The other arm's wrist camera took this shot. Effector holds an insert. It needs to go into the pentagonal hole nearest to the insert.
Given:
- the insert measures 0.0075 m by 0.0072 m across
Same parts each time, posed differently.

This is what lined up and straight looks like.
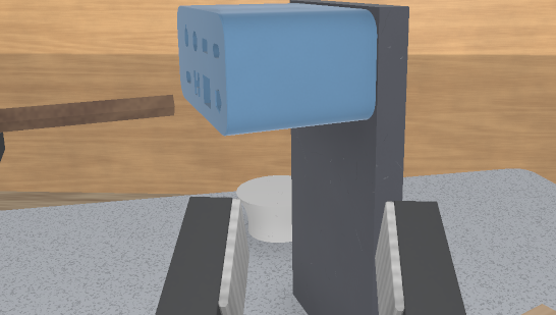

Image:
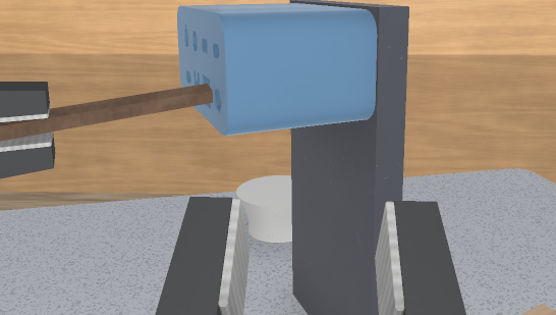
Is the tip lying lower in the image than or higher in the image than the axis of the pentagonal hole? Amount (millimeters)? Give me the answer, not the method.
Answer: Higher, 2.6 mm
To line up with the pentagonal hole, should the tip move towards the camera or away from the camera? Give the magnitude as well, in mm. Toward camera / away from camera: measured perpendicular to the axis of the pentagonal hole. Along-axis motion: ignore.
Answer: Towards, 3.6 mm
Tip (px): (209, 94)
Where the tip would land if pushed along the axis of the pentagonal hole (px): (215, 93)
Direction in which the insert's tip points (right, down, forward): [0.83, -0.17, 0.53]

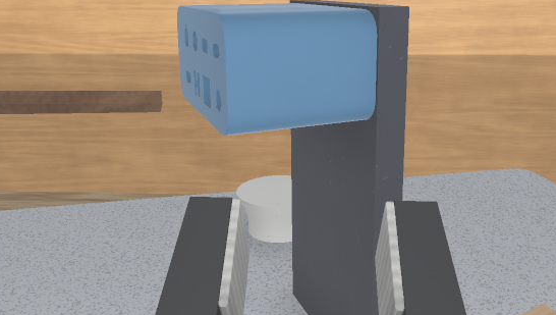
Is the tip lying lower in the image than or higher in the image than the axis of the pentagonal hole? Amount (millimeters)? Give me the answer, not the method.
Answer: Higher, 1.6 mm
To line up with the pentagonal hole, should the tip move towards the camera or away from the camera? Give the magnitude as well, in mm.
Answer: Away, 0.7 mm
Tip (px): (160, 100)
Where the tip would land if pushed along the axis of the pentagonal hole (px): (218, 95)
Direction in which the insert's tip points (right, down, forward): [0.92, -0.01, 0.40]
